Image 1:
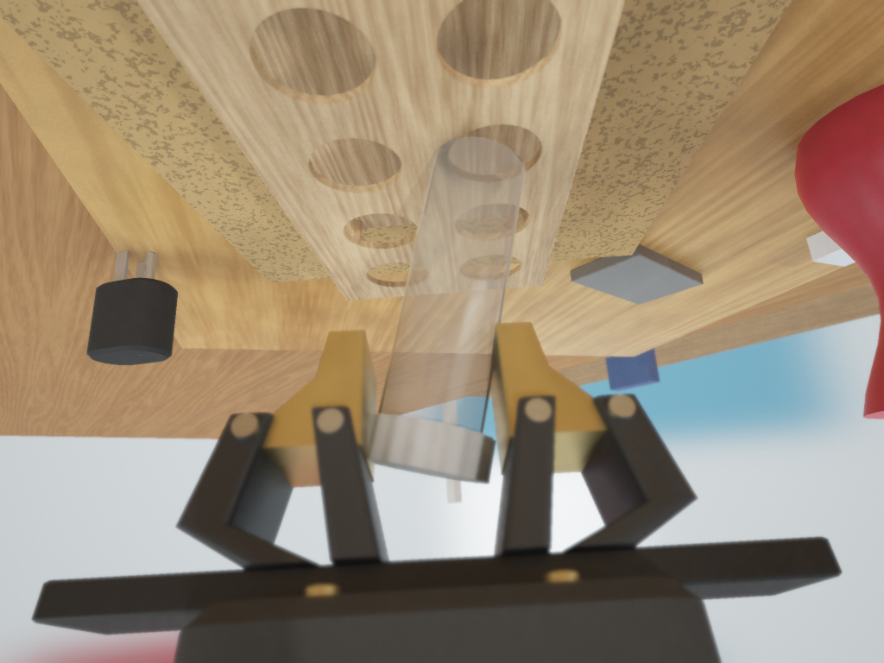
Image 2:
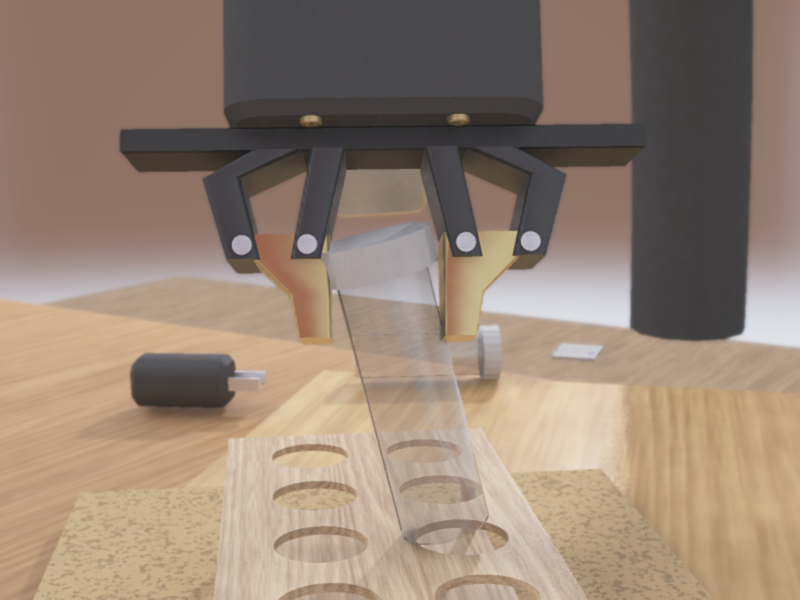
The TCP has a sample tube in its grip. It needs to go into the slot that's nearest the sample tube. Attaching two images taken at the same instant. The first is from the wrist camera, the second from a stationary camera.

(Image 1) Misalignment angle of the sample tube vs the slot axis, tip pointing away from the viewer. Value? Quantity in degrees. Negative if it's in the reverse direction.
2

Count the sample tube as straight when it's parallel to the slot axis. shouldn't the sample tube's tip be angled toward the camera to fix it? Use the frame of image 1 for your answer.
yes

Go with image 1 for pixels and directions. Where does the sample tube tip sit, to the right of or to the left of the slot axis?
Left

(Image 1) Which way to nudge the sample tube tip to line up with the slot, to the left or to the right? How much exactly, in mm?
Right, 3.8 mm

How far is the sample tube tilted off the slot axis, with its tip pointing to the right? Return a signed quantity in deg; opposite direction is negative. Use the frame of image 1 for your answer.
13

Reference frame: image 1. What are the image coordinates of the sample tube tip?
(479, 164)

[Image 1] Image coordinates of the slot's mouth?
(494, 155)

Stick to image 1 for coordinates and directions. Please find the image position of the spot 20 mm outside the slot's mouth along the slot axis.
(501, 227)

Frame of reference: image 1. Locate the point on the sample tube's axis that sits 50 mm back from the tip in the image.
(443, 356)

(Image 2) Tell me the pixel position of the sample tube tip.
(445, 526)

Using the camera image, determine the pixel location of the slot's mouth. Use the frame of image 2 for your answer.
(461, 536)

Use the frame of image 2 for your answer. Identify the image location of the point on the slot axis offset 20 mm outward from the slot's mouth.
(461, 459)

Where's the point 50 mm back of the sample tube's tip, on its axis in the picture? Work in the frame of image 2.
(397, 336)

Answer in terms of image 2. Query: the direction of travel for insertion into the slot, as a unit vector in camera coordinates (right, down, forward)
[0.01, 0.98, 0.18]

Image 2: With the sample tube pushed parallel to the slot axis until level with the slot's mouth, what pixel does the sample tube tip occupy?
(445, 536)

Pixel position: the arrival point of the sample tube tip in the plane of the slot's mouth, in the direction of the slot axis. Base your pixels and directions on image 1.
(479, 155)

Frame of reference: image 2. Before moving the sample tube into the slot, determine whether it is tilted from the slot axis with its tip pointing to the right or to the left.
Right
